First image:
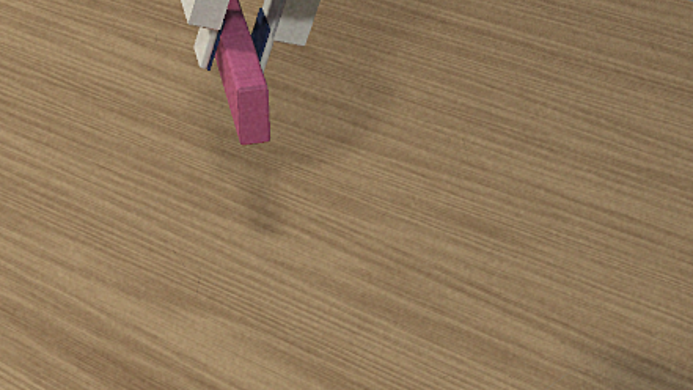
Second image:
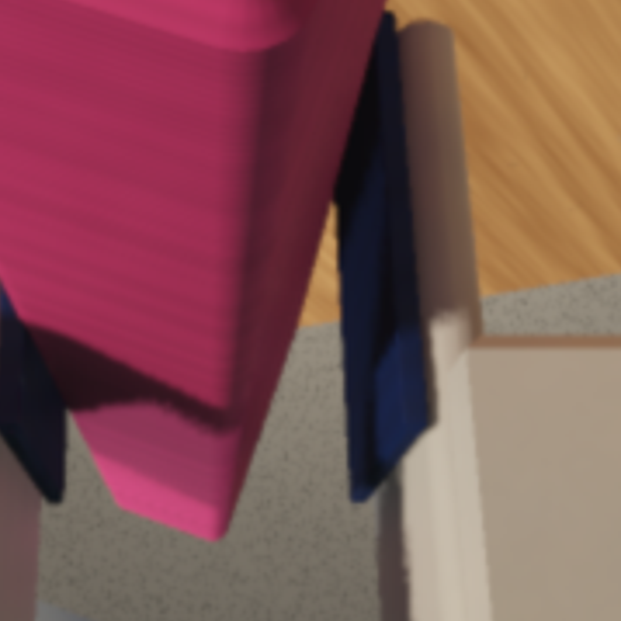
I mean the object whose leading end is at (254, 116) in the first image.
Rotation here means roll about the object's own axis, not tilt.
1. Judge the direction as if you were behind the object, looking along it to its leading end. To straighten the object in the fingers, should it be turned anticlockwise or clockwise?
Anticlockwise
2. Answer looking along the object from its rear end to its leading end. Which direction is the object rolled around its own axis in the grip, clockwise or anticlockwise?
Clockwise
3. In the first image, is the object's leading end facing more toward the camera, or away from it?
Toward
